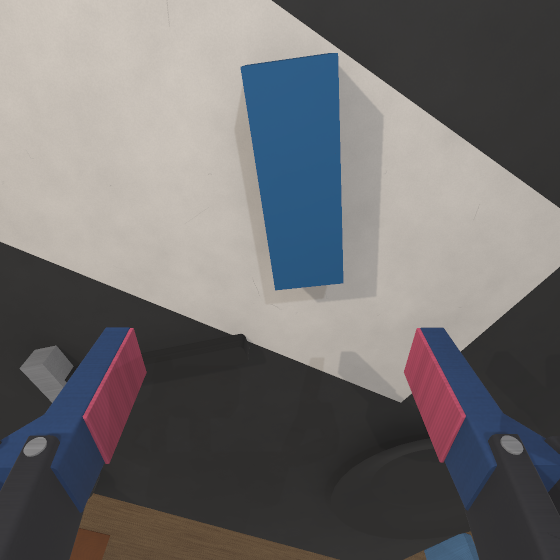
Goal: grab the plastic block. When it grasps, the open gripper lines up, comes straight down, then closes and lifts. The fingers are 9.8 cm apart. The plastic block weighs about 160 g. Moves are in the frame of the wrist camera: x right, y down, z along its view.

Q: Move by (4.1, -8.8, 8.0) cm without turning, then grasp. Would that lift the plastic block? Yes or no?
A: No

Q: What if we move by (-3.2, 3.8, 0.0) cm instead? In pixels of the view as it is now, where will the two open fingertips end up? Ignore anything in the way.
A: (51, 456) and (321, 455)

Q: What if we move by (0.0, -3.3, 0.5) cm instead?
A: (146, 261) and (404, 261)

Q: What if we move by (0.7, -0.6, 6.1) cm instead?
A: (198, 317) and (379, 317)

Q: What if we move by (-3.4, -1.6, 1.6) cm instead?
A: (73, 304) and (313, 304)

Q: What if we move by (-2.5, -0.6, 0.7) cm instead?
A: (81, 332) and (337, 332)

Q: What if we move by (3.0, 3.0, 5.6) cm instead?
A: (240, 386) and (425, 385)

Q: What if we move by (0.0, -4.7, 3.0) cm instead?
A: (167, 233) and (384, 233)
